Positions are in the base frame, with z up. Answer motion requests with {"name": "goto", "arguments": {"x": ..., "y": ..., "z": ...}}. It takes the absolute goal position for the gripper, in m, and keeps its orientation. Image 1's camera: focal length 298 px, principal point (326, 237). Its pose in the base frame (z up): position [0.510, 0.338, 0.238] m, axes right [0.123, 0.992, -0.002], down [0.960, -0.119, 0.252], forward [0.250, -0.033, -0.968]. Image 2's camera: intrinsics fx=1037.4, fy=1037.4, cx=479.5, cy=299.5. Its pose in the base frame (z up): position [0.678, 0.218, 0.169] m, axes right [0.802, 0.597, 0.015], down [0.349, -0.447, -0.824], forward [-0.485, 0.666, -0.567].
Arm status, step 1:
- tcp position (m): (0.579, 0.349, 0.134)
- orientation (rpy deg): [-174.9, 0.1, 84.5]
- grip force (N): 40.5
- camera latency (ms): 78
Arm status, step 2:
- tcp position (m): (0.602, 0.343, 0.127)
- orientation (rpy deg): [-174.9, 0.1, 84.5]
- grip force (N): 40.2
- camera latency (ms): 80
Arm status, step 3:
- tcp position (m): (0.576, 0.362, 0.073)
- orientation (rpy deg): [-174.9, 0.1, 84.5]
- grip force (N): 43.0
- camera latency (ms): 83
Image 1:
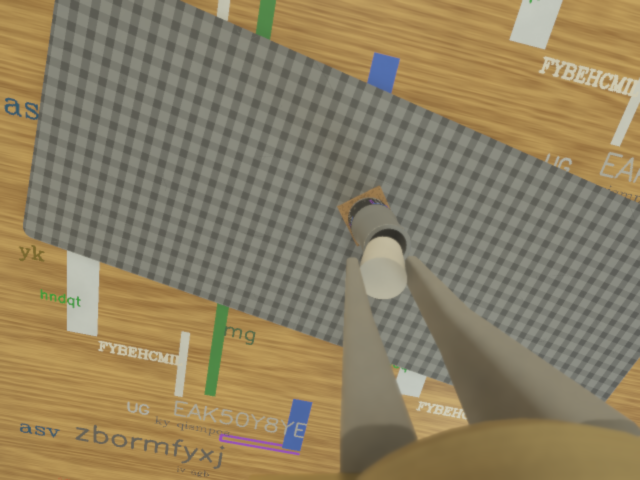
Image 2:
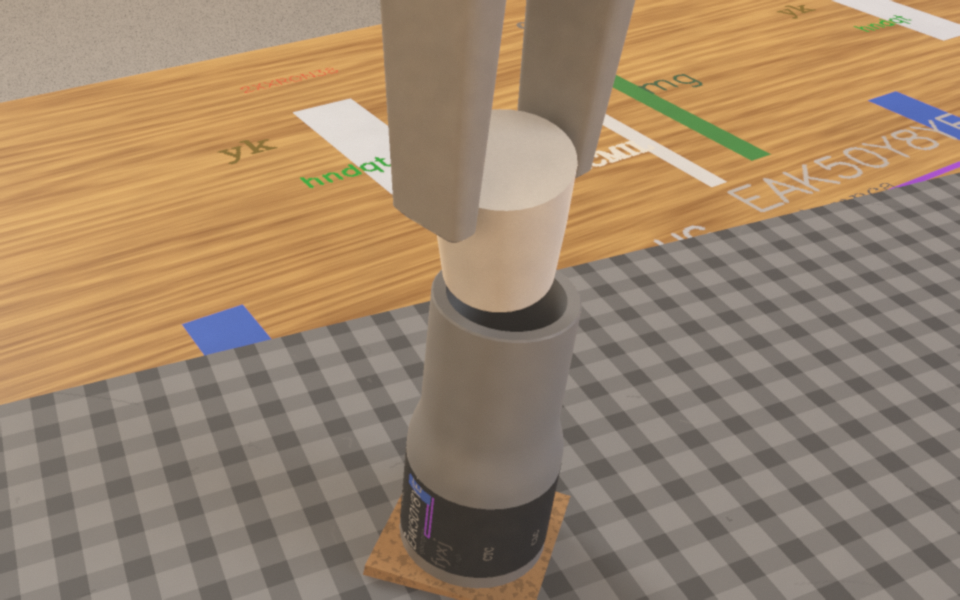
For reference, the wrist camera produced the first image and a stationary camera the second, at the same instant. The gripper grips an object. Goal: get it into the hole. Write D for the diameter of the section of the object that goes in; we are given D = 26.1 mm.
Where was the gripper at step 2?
(0.602, 0.343, 0.127)

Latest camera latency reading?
83 ms

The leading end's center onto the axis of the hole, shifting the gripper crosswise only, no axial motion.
{"name": "goto", "arguments": {"x": 0.576, "y": 0.367, "z": 0.073}}
